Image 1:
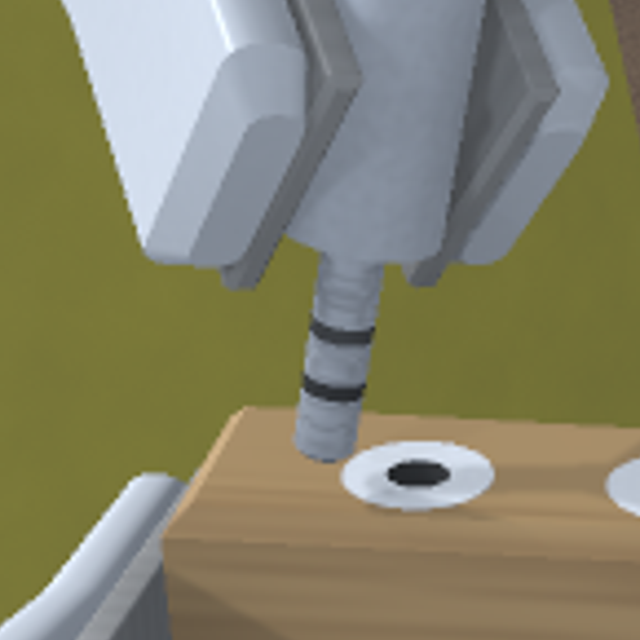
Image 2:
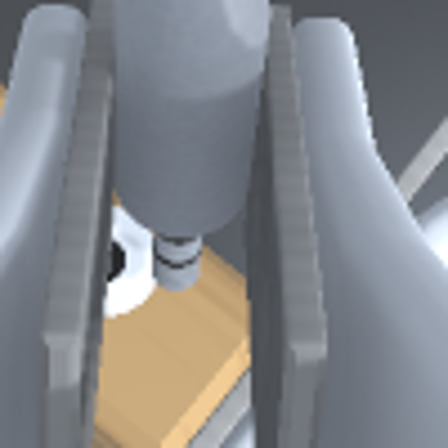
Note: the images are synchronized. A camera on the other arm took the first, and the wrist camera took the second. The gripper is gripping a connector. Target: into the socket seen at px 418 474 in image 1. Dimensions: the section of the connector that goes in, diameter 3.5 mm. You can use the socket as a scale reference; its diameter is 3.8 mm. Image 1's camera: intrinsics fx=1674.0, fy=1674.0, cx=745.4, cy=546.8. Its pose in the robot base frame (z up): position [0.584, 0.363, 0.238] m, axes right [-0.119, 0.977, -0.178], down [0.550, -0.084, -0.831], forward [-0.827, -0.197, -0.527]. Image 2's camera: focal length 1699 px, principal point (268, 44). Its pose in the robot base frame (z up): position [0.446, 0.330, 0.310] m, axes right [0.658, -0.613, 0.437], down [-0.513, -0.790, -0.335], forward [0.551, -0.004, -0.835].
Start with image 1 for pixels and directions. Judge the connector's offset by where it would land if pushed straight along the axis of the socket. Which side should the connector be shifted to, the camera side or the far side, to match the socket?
The far side, 1.0 mm.

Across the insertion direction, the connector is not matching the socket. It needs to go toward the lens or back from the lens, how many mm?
Back from the lens, 1.0 mm.

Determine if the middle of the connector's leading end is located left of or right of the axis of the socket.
Left

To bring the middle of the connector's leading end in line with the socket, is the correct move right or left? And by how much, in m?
Right, 0.0055 m

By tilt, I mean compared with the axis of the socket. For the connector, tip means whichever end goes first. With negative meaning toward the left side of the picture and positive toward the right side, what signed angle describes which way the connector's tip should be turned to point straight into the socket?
+10°

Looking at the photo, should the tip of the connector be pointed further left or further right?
It should be pointed further right.
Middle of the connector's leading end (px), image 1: (323, 452)
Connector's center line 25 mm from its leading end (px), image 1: (388, 28)
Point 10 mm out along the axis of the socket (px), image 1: (414, 318)
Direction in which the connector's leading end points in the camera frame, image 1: [-0.25, 0.85, 0.47]
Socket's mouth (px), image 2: (101, 259)
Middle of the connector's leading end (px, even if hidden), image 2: (175, 273)
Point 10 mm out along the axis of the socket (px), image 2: (120, 208)
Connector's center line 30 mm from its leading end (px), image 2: (190, 43)
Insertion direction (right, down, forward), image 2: [-0.22, 0.47, 0.86]
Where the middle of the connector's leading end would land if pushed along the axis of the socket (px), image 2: (170, 283)
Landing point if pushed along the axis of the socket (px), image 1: (325, 484)

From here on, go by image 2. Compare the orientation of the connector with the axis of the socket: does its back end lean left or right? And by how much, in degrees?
Left, 10°
